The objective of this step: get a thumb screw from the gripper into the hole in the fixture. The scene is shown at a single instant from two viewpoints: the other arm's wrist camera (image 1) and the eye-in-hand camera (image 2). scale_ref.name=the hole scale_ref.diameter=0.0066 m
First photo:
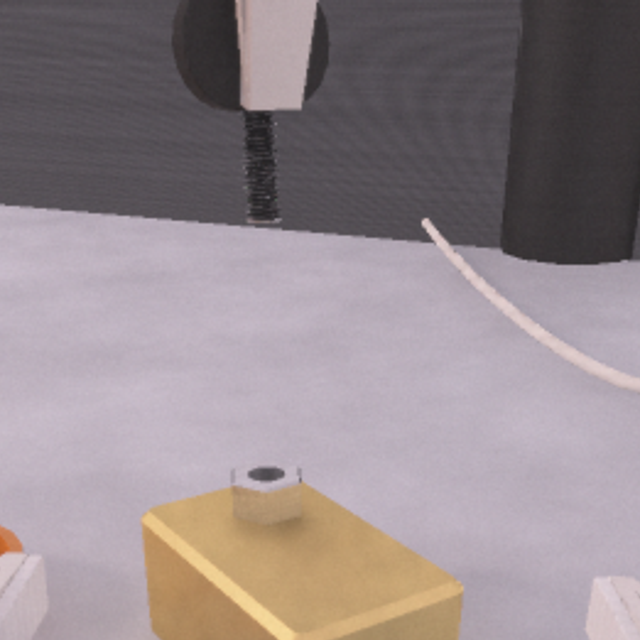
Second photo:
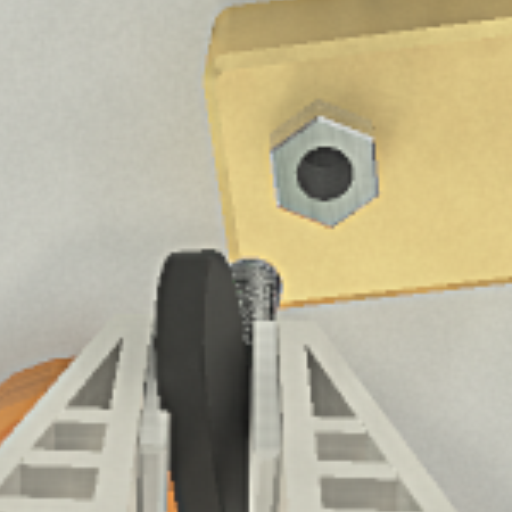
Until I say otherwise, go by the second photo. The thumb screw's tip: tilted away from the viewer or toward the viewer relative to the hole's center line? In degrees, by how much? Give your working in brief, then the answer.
Tip at (252, 285)
30 mm back along its center line: (202, 440)
If it were straight, that would be at (241, 443)
The difference has a component of 1.3 px toward the viewer
At about 11.58 px/mm, that's 1.3 / 11.58 = 0.1 mm
Its rear end leans asin(0.1 / 30) = 0° that way
Answer: 0°
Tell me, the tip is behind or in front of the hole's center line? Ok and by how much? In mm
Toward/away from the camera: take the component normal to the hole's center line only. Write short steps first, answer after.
The second photo: tip at (252, 285), hole at (324, 174)
The first photo: tip at (263, 221), hole at (266, 474)
Let g be the gap along the axis, d the offset away from the second photo's camera, and s the offset to the right in the second photo
s ≈ -7.3 mm
In the second photo it looks 9.8 mm out along the axis: 0.34 g + 0.94 d + 0.05 s = 9.8
In the first photo it looks 40.6 mm out along the axis: 0.92 g - 0.16 d - 0.37 s = 40.6
Solving: g = 40.5 mm, d = -3.8 mm
Answer: in front, 3.8 mm
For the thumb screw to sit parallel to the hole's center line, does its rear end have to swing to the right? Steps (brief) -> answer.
Tip at (252, 285)
30 mm back along its center line: (202, 440)
If it were straight, that would be at (241, 443)
The difference has a component of 39.5 px to the left
At about 13.2 px/mm, that's 39.5 / 13.2 = 3.0 mm
Its rear end leans asin(3.0 / 30) = 6° that way, so its tip points to the right
Answer: yes
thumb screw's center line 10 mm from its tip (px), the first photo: (260, 154)
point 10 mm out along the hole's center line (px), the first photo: (265, 419)
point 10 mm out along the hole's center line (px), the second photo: (326, 204)
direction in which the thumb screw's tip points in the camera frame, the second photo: [0.15, -0.44, 0.88]
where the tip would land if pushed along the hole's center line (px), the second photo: (261, 143)
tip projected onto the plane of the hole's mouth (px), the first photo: (268, 456)
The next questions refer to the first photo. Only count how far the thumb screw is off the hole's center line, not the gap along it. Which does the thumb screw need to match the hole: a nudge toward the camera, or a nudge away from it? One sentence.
It needs a nudge toward the camera.
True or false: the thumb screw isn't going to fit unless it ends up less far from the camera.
True
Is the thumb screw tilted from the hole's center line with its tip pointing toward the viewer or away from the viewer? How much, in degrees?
toward, 5°
